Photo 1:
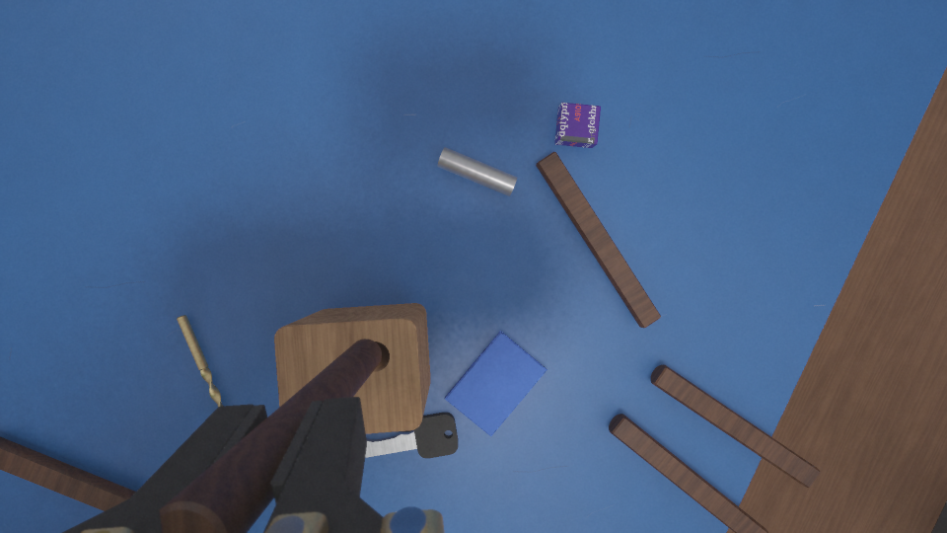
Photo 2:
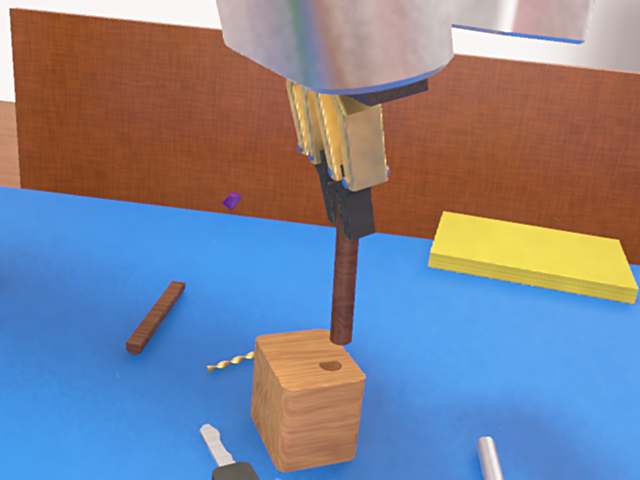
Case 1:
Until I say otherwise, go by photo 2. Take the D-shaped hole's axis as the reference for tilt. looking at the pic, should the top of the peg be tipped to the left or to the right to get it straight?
right
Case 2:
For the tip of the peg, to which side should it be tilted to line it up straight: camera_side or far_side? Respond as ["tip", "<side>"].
["tip", "far_side"]
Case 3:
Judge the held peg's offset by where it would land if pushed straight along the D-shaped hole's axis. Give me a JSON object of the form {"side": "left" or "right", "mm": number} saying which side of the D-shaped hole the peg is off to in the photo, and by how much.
{"side": "right", "mm": 3.7}
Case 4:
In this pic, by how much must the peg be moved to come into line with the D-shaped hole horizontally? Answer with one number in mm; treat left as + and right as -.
+3.7 mm
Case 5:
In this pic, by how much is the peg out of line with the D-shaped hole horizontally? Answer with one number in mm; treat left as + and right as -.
-3.7 mm
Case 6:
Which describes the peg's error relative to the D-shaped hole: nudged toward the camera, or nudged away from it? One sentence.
It's nudged away from the camera.
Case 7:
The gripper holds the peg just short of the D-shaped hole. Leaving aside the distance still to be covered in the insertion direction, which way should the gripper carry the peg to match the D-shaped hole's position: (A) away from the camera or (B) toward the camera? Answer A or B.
B
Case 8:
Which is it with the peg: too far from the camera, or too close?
Too far from the camera, 1.6 mm.
